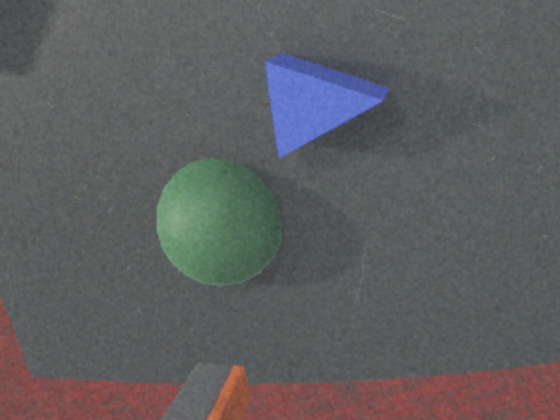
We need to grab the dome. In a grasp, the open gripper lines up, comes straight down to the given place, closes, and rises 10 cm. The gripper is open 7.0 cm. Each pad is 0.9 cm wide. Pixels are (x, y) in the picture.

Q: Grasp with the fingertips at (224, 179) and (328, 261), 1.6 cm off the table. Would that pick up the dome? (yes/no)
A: no
